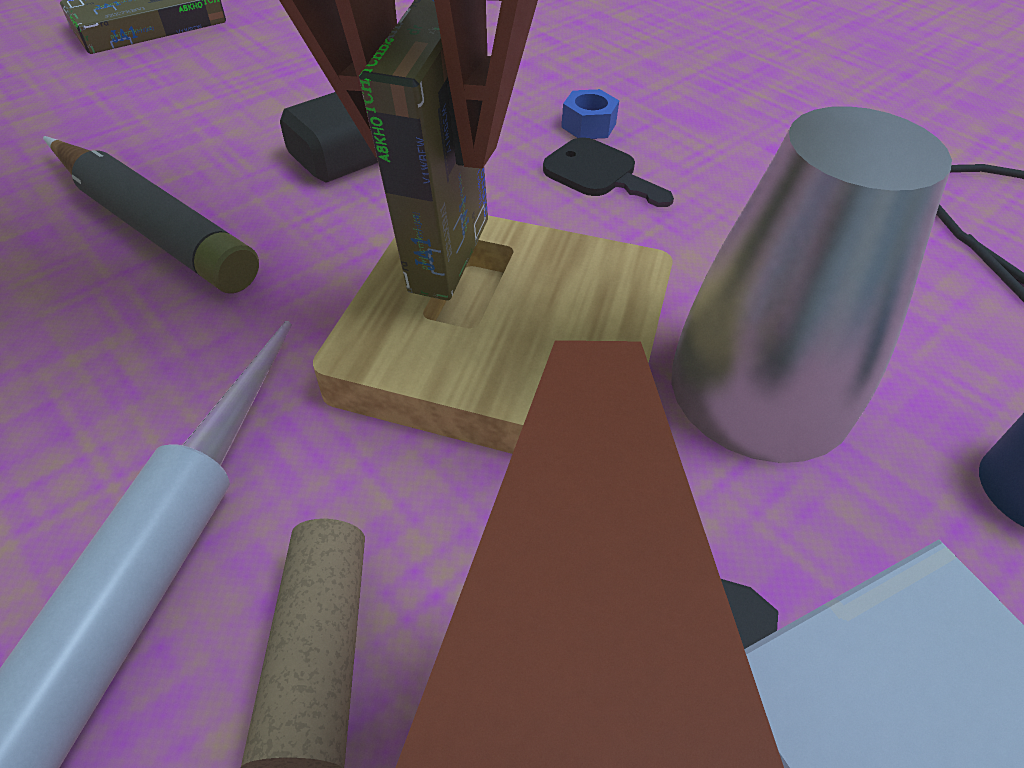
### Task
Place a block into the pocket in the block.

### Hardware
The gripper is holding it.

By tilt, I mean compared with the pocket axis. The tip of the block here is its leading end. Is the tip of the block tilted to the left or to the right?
The tip is tilted to the right.
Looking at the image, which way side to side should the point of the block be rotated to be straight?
Left
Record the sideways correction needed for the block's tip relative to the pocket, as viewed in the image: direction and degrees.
Left, 3°
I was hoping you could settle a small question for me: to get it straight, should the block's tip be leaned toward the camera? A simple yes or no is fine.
Yes
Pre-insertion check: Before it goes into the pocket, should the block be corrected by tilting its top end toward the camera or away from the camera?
Its top end should be tilted 6° away from the camera.
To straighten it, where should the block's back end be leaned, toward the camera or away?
It should be leaned away from the camera.
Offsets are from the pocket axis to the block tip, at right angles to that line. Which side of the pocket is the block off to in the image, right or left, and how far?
Left, 5.4 mm
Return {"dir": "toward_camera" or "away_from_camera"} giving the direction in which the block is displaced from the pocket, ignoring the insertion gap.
{"dir": "away_from_camera"}
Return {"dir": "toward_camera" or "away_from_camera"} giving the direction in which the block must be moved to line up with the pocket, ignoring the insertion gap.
{"dir": "toward_camera"}
